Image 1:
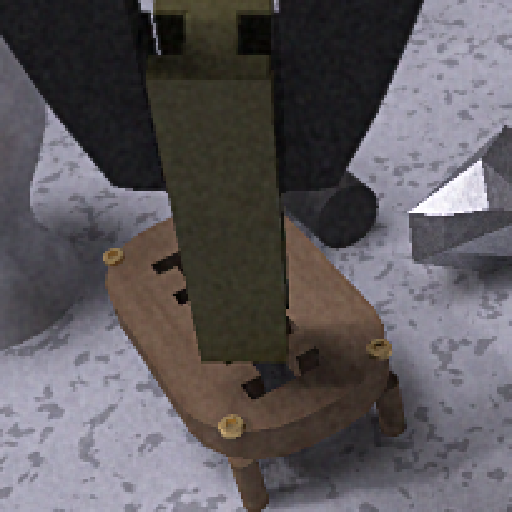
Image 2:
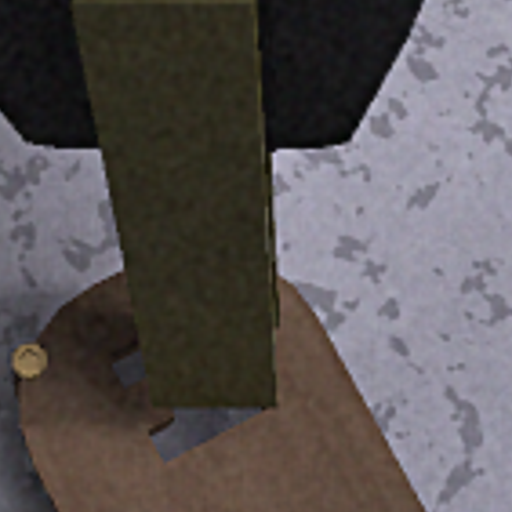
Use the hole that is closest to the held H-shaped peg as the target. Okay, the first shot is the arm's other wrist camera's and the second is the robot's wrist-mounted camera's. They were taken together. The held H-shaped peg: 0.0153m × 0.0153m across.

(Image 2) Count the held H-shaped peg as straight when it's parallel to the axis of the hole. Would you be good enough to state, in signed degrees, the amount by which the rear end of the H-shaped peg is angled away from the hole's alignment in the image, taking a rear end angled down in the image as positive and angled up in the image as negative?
-17°
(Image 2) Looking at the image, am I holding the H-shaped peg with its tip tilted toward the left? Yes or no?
No
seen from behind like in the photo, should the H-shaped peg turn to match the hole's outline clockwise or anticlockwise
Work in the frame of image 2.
anticlockwise
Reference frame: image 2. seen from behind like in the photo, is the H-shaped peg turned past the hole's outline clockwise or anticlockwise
clockwise
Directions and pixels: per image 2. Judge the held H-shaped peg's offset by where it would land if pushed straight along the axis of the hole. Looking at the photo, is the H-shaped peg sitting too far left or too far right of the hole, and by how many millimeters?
Too far right, 2.7 mm
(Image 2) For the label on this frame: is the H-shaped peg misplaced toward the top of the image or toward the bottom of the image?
Top
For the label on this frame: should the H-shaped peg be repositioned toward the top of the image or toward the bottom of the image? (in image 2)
Bottom
